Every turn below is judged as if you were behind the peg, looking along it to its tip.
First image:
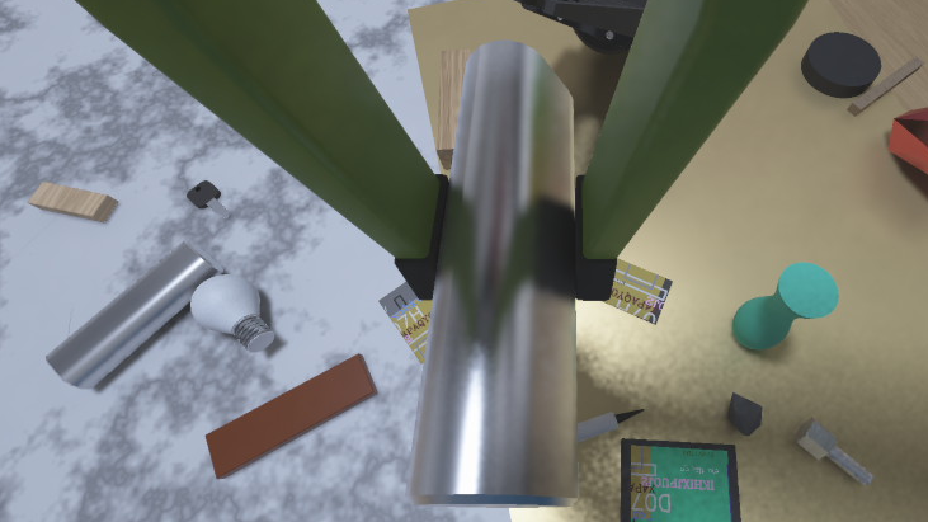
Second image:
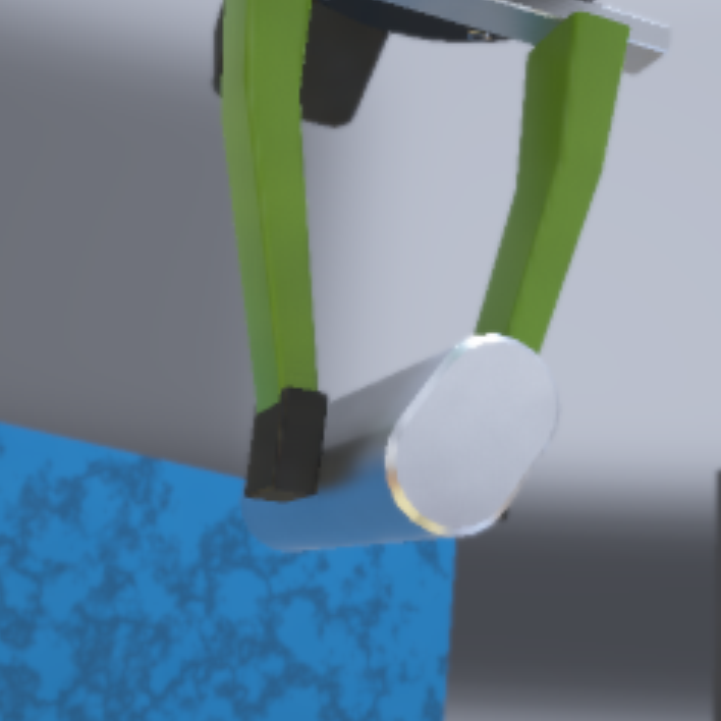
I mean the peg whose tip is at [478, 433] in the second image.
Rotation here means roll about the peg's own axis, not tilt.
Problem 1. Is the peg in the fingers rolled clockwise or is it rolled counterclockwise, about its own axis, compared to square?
Counterclockwise
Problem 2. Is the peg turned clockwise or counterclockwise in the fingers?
Counterclockwise
